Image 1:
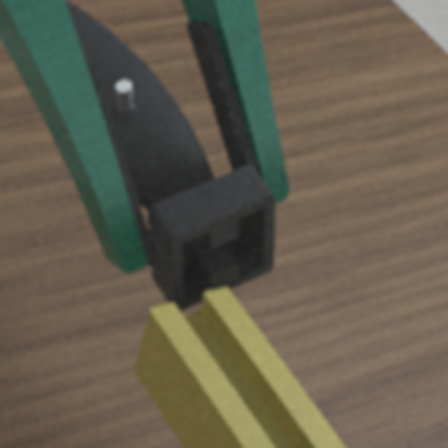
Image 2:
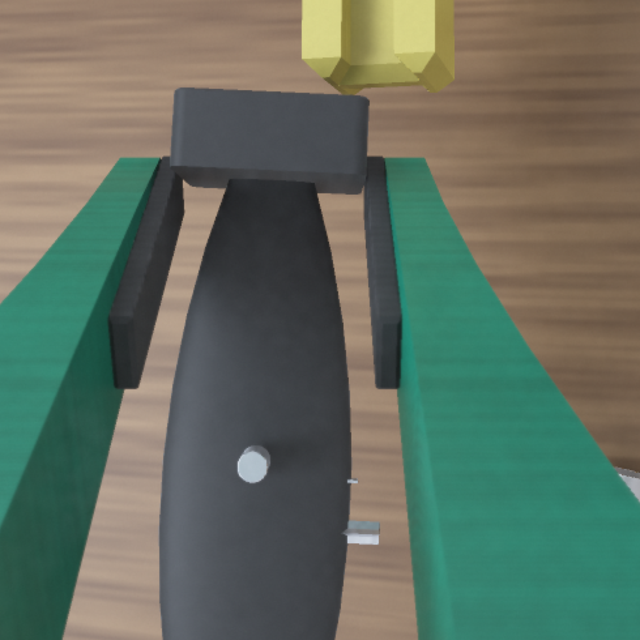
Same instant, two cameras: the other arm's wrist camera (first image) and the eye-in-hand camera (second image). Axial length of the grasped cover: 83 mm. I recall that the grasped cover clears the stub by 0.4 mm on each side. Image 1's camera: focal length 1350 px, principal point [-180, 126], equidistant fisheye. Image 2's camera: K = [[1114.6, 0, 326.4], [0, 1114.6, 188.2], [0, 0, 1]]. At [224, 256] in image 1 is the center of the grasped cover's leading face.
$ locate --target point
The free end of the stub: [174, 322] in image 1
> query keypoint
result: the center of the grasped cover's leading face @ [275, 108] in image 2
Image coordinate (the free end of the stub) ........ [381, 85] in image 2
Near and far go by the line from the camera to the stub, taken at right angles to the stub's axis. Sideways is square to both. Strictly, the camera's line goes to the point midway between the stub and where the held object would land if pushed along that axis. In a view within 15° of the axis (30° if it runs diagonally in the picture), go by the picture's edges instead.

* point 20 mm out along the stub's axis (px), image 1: [124, 250]
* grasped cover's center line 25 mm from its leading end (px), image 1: [163, 169]
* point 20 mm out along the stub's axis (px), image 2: [381, 242]
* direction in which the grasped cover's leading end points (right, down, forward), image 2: [0.05, -0.99, 0.11]
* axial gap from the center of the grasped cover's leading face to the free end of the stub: 4.2 mm
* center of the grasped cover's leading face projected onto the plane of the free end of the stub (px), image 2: [276, 74]
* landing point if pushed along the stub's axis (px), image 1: [236, 271]

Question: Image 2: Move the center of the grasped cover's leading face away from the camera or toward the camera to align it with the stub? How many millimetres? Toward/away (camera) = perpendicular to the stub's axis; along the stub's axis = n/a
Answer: away, 6.3 mm

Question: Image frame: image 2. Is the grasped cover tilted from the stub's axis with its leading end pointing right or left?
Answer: right

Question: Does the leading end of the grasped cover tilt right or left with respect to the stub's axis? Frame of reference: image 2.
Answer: right

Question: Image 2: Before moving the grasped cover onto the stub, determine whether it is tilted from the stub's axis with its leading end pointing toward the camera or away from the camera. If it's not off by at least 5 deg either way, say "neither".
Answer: neither

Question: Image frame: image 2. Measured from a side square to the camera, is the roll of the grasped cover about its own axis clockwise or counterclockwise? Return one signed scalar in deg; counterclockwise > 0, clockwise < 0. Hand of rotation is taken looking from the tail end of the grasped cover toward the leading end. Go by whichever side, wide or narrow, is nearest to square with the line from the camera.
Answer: 3.2

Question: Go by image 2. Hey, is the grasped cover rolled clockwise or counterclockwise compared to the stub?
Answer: clockwise

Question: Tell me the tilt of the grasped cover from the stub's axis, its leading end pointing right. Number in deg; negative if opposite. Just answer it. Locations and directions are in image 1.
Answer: -2.2

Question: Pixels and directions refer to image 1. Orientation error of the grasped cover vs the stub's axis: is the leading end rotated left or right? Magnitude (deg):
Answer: left, 2.2 deg
